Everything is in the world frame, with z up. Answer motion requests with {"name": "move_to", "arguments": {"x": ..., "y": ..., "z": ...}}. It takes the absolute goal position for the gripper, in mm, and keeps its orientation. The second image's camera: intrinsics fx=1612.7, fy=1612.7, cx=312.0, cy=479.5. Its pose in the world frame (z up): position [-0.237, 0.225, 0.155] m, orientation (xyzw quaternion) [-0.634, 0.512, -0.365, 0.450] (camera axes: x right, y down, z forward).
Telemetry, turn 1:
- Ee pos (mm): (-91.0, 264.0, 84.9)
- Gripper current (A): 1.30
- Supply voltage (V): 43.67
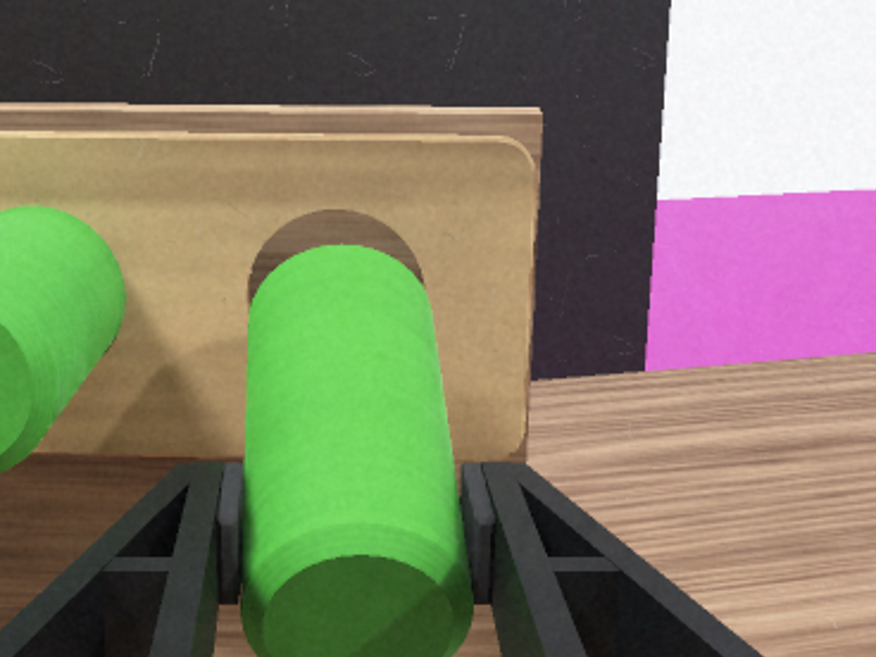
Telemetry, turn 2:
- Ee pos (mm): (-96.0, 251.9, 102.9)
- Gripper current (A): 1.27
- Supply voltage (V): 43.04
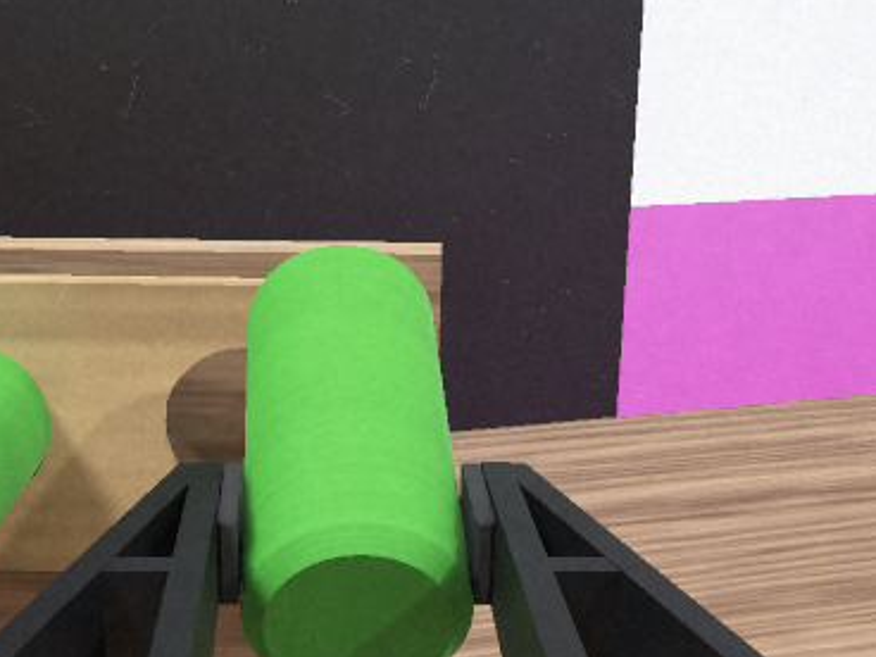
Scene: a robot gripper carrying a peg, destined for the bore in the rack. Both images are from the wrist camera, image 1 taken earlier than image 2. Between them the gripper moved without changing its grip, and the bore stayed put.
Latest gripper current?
1.27 A
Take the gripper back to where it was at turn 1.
{"name": "move_to", "arguments": {"x": -91.0, "y": 264.0, "z": 84.9}}
